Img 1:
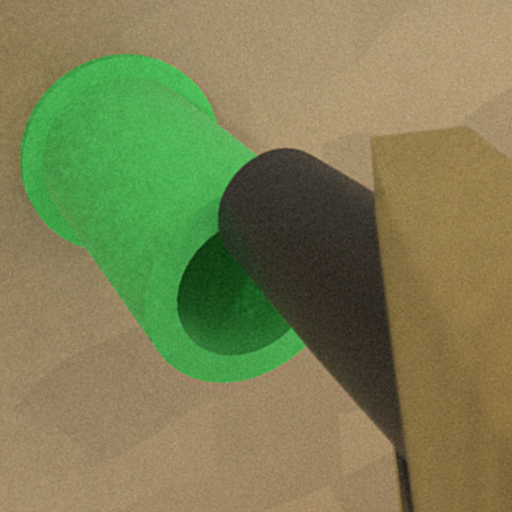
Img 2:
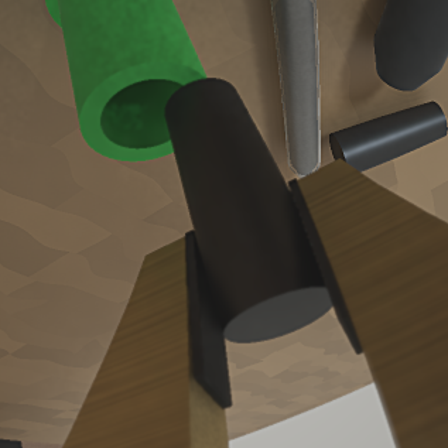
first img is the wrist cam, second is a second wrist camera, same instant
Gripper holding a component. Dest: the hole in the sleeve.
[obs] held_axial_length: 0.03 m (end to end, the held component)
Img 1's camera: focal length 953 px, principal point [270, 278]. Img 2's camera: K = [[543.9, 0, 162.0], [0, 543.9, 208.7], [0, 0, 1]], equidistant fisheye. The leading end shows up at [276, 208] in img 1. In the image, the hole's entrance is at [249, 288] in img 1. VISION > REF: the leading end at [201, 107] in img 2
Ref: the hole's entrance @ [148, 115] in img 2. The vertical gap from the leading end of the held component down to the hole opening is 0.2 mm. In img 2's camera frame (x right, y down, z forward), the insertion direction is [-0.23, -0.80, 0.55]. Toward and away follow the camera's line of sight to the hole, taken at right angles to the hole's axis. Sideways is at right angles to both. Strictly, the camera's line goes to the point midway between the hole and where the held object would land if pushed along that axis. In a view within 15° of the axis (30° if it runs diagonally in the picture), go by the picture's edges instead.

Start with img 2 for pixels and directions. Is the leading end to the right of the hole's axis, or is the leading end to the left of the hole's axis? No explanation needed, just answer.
Right
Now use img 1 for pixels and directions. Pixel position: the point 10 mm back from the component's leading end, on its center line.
[340, 263]
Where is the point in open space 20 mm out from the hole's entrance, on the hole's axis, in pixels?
[381, 427]
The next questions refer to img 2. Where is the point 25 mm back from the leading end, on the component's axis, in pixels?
[266, 275]
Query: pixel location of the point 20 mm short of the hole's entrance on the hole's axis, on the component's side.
[188, 248]
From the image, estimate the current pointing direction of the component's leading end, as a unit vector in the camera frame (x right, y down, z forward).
[-0.23, -0.80, 0.55]
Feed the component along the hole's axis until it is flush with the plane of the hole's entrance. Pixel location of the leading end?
[201, 106]
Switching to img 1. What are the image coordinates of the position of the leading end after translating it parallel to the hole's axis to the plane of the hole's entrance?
[275, 208]
